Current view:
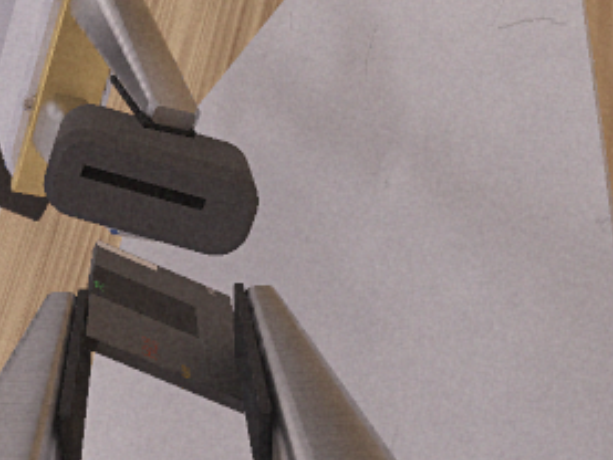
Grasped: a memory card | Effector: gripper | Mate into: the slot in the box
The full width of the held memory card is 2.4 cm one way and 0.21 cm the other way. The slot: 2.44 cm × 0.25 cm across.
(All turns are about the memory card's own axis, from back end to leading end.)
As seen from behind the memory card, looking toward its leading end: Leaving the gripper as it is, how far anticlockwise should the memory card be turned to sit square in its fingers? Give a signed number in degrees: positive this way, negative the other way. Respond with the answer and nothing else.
27
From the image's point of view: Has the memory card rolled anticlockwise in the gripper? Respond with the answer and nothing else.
no
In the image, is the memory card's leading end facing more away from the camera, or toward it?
away
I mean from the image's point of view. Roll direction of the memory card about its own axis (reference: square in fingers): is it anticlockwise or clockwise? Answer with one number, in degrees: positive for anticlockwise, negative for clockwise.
-27
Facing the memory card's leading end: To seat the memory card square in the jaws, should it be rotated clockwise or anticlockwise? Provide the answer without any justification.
clockwise
